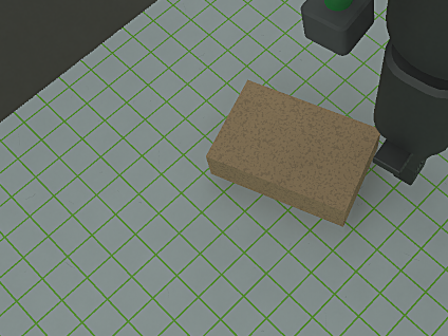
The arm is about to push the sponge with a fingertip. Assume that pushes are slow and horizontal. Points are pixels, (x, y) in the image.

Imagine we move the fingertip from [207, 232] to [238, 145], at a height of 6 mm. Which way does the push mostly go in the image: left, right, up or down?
up

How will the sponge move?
It slides, and turns clockwise by about 30° (seen from above).
